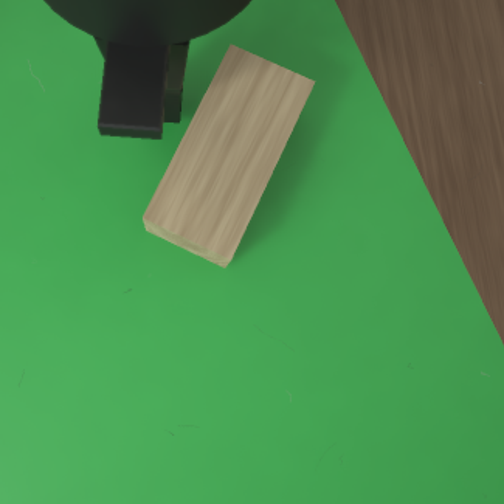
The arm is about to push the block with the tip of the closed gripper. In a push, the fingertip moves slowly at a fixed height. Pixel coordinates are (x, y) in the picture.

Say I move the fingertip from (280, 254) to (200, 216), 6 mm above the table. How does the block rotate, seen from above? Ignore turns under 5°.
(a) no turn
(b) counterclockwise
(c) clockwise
c
